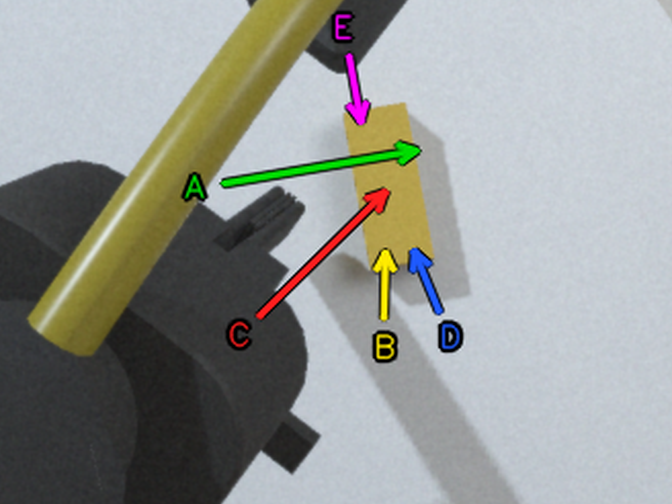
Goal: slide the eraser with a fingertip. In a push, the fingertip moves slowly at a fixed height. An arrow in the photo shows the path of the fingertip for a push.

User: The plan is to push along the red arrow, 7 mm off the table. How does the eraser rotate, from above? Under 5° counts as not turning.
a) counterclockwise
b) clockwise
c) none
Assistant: a
